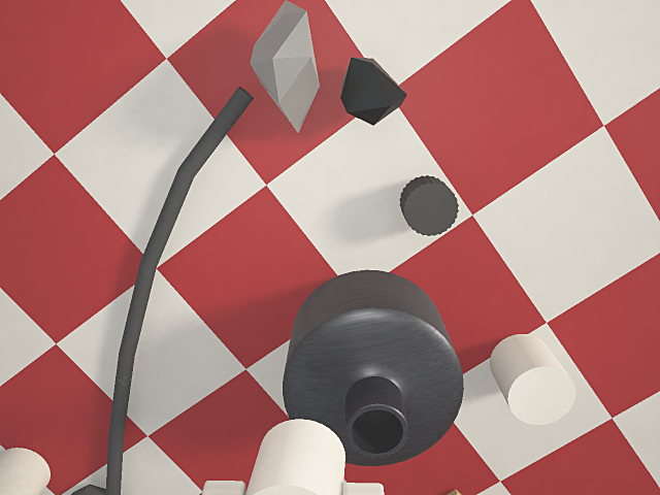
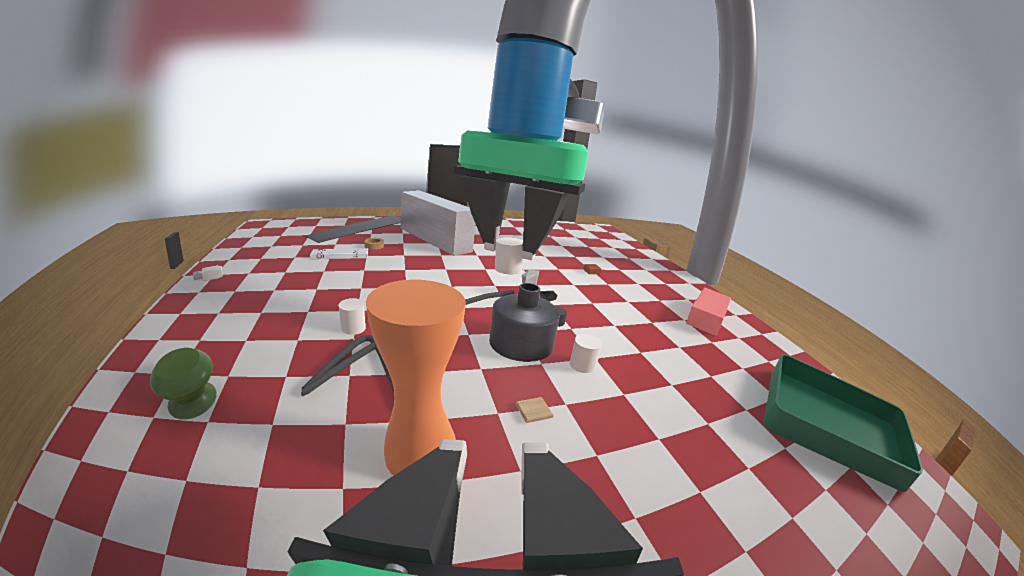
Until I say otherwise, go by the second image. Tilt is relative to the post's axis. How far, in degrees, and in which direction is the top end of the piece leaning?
3° to the left

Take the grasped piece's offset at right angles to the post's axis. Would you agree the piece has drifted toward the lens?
No

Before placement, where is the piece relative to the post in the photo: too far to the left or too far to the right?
It's too far to the left.

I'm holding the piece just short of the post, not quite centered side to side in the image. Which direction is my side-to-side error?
Leftward.
